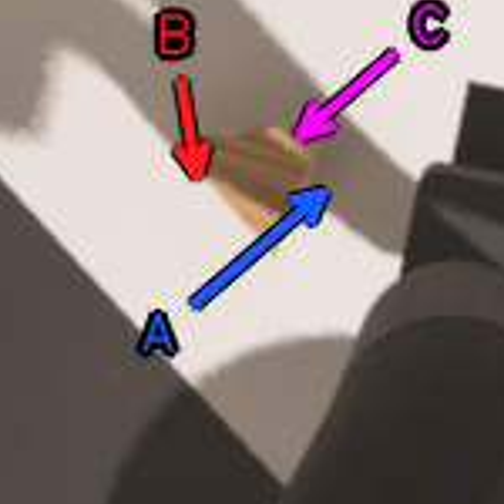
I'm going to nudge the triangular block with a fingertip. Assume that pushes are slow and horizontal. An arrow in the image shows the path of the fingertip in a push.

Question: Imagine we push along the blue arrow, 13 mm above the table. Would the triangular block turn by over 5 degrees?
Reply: Yes
